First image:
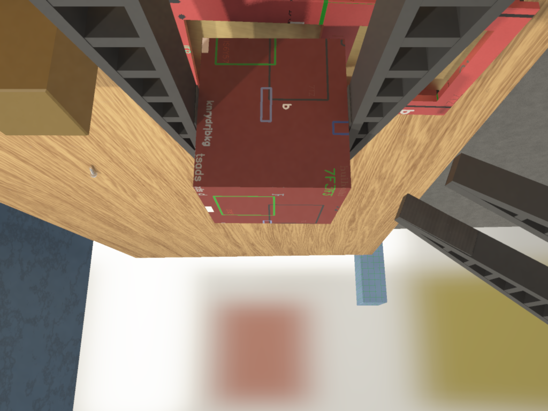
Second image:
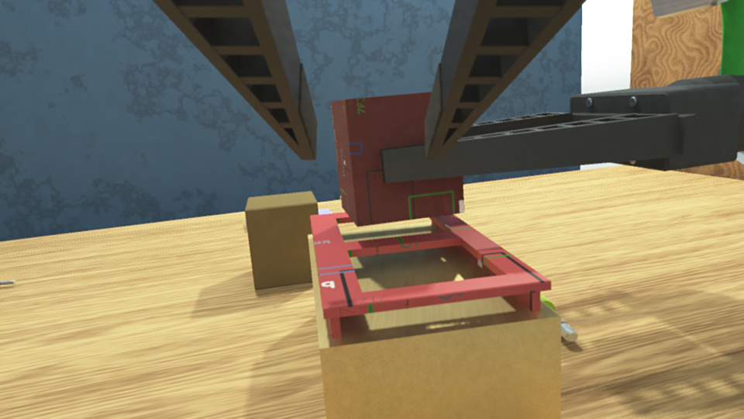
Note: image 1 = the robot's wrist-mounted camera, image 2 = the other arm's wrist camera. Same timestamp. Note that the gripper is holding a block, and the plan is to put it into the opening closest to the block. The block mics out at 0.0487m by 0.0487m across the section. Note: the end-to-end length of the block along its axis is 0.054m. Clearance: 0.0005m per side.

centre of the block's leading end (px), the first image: [273, 78]
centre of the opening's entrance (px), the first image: [253, 64]
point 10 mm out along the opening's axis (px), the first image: [253, 86]
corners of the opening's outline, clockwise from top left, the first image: [183, 19], [324, 24], [306, 98], [199, 95]
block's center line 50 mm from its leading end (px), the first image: [272, 198]
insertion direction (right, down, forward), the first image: [0.00, -0.96, 0.28]
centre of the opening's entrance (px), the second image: [388, 223]
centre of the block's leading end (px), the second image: [398, 209]
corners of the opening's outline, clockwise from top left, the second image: [335, 218], [425, 209], [451, 230], [344, 242]
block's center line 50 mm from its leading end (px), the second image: [389, 104]
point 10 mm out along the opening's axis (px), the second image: [387, 204]
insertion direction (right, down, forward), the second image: [0.07, 0.98, 0.21]
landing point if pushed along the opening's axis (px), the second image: [399, 226]
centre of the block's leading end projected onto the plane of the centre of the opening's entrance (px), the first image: [273, 59]
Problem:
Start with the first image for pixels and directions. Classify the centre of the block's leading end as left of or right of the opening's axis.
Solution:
right
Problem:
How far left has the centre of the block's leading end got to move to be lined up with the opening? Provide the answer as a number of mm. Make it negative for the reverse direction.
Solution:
8
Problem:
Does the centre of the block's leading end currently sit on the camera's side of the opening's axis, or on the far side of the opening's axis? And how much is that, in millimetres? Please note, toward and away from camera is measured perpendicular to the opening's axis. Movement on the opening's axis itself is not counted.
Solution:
camera's side, 3 mm
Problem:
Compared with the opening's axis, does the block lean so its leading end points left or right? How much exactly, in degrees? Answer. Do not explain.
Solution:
right, 0.5°
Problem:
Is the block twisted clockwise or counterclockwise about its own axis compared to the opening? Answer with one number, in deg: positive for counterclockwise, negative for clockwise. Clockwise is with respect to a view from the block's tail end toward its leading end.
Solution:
3.1
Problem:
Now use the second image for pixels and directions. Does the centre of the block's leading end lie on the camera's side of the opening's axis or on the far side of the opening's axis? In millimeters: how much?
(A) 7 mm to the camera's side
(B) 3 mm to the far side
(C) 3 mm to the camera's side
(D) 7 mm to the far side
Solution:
A
